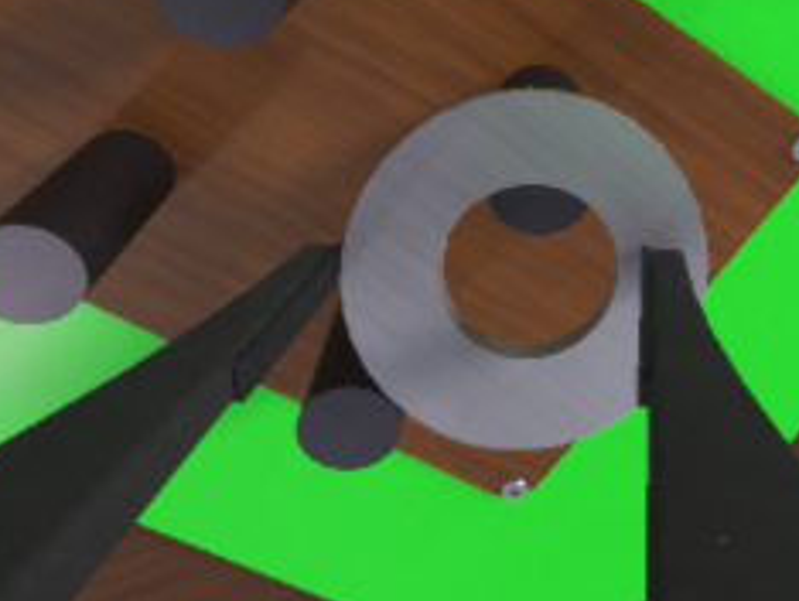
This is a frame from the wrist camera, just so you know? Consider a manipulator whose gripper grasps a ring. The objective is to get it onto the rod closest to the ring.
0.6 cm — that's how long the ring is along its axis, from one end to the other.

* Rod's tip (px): (541,187)
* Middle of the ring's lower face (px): (530,260)
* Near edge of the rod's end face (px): (541,138)
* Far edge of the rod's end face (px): (541,235)
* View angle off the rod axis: 27 degrees
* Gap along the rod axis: 22.6 mm
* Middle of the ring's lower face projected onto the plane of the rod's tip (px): (531,192)
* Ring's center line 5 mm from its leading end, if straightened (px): (530,279)
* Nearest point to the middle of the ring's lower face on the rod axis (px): (542,255)
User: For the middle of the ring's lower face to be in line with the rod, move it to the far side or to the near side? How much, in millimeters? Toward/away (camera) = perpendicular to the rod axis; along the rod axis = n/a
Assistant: 0.9 mm to the near side
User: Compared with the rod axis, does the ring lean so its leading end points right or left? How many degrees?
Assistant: 1 degree right
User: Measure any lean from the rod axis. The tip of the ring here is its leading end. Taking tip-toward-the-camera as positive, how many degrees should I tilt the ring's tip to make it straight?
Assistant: 15 degrees
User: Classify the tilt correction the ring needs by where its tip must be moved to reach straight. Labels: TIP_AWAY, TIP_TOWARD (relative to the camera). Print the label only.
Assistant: TIP_TOWARD
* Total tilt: 15 degrees
